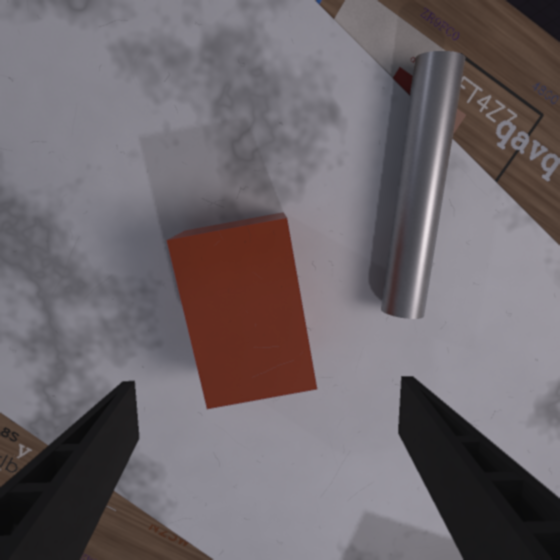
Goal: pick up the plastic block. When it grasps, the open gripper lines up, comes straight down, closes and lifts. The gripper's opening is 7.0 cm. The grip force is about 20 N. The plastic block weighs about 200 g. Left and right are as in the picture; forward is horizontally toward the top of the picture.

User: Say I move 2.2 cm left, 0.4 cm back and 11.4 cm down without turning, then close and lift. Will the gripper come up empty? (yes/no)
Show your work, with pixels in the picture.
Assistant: Open fingertips: (158, 307) and (292, 306)
Their height above the table: 2.5 cm
Way in: a finger hits the plastic block at (301, 333).
Answer: yes
